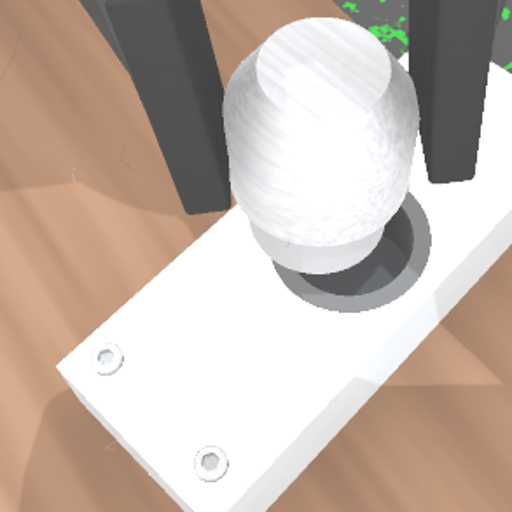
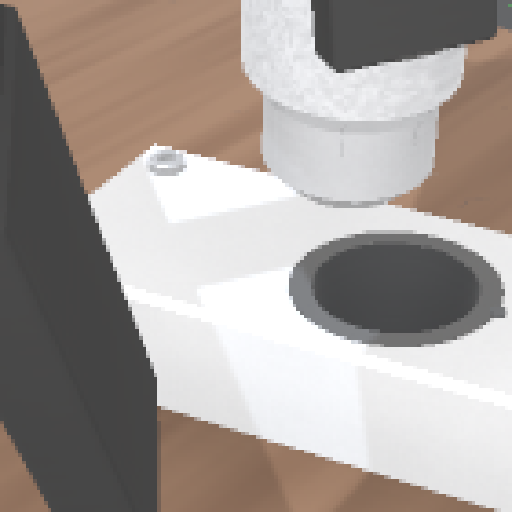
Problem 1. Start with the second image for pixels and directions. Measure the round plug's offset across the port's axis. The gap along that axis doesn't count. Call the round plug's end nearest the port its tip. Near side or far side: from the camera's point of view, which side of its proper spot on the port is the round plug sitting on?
Far side
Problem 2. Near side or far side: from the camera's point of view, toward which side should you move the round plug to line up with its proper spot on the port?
Near side
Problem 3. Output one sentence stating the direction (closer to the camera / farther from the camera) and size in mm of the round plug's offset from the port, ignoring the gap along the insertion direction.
The round plug is 2.4 mm farther from the camera.
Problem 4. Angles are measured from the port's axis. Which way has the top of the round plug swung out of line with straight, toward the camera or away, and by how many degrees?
Toward the camera, 4.6°
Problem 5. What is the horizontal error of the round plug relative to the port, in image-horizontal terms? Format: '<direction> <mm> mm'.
left 5.9 mm
